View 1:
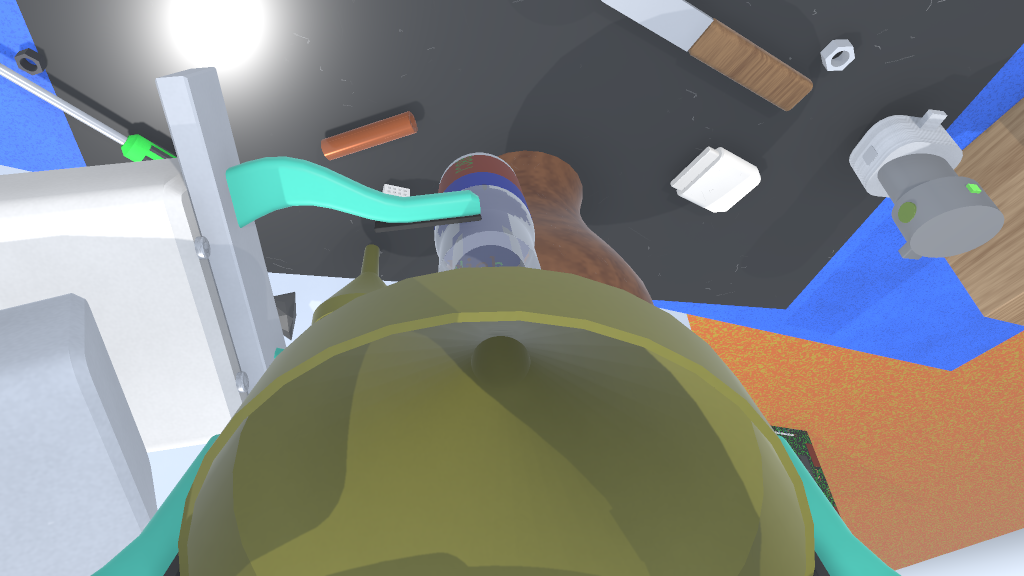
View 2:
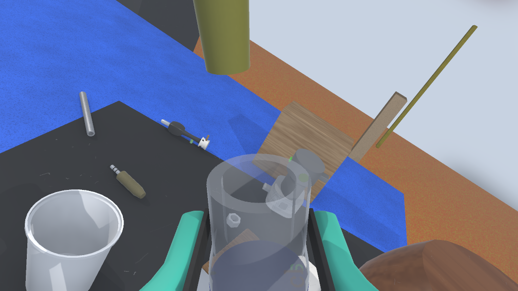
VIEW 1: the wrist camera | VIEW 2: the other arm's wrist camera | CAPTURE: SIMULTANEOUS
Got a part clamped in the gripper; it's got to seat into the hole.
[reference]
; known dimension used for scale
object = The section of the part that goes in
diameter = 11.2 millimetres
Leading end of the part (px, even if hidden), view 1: (501, 304)
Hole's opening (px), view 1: (490, 280)
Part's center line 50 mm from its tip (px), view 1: (500, 467)
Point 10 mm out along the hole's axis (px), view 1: (492, 298)
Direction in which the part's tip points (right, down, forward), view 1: [-0.01, -0.37, 0.93]
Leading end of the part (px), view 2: (228, 67)
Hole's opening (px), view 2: (258, 179)
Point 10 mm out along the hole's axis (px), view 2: (258, 142)
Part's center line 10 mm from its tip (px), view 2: (222, 15)
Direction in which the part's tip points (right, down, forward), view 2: [0.05, 0.85, 0.52]
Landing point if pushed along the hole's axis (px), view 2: (233, 176)
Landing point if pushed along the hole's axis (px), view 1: (493, 255)
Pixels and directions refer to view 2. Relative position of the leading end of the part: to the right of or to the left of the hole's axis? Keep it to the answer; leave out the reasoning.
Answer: Left
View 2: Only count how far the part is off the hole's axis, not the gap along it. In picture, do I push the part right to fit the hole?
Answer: Yes
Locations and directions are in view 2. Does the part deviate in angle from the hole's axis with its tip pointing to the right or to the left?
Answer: Right
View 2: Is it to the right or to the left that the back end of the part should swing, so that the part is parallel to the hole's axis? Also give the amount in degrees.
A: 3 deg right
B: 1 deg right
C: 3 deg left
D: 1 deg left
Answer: A
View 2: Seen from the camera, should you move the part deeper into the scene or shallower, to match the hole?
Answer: Shallower
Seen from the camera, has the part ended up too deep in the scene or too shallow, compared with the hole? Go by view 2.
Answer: Too deep
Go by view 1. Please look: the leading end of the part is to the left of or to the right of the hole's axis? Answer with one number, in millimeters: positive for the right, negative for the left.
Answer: 1.6
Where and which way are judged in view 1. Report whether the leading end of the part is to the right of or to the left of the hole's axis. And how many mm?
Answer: Right, 1.6 mm
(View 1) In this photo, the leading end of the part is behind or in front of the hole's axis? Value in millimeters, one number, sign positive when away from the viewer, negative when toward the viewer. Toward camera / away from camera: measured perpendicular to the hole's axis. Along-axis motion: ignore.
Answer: -6.2
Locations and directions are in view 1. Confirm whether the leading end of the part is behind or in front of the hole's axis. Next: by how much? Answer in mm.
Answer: In front, 6.2 mm
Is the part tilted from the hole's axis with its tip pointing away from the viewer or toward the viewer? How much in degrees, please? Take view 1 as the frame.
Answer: Away, 3 deg
